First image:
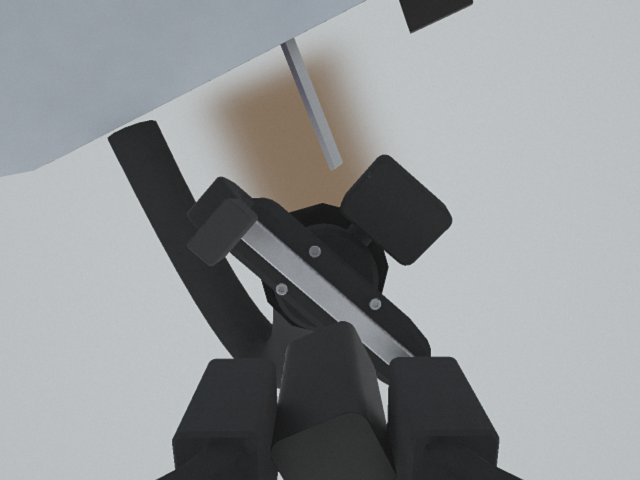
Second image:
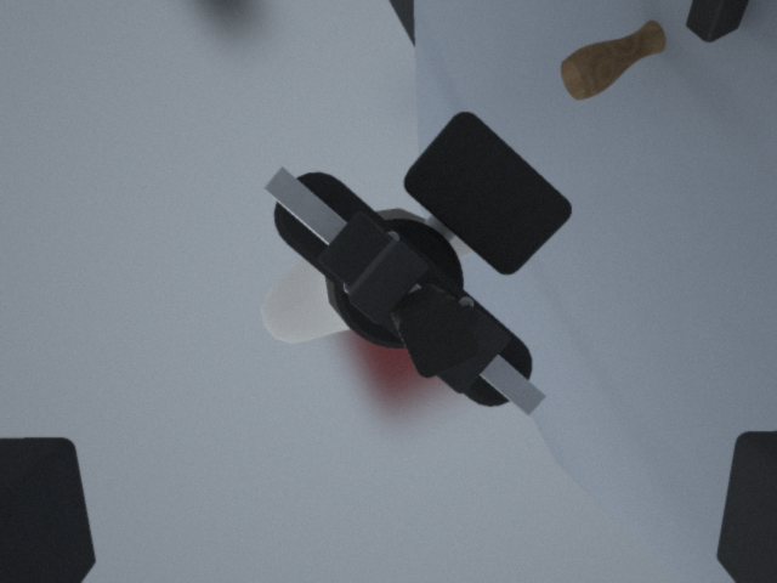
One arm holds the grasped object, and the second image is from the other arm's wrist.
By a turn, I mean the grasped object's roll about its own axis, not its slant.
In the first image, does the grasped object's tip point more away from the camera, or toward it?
away
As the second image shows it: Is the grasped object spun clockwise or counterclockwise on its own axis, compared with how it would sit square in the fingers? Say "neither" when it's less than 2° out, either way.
clockwise
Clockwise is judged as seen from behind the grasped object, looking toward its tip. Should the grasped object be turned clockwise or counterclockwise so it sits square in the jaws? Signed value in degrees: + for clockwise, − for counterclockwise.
25
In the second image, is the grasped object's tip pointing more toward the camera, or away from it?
toward
